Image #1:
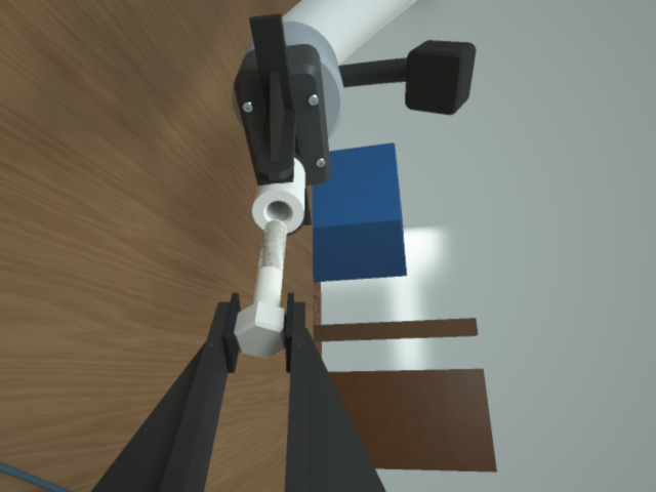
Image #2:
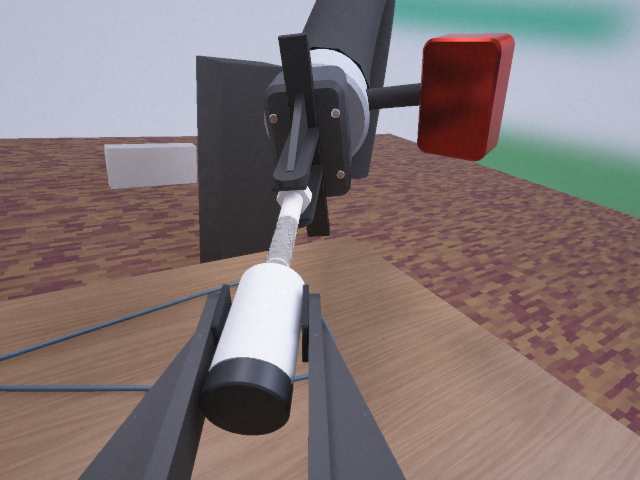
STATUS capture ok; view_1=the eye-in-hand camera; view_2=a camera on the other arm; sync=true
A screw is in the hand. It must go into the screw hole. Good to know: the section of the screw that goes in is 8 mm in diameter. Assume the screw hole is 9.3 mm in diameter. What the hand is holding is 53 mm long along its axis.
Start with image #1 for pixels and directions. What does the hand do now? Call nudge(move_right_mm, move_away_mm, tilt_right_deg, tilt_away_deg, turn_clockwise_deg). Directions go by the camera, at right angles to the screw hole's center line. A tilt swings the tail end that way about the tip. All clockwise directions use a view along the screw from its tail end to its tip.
nudge(0.2, -0.4, 0, 0, 0)
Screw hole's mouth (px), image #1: (278, 212)
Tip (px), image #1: (275, 228)
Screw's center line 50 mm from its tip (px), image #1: (261, 334)
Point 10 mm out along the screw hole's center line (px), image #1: (276, 227)
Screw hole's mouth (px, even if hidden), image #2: (272, 289)
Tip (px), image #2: (276, 268)
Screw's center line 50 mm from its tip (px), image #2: (294, 195)
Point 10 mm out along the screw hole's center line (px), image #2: (277, 268)
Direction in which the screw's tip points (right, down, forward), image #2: [-0.06, 0.56, -0.83]
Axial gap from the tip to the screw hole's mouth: 10.2 mm
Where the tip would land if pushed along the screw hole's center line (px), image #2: (271, 289)
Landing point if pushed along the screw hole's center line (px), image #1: (277, 213)

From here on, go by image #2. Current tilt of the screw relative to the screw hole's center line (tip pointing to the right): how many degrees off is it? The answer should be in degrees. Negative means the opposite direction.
0

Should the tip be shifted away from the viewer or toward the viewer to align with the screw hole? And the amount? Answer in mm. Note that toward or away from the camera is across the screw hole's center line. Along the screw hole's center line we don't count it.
Toward, 0.3 mm

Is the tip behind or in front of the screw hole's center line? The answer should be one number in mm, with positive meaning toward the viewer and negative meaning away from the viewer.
-0.3
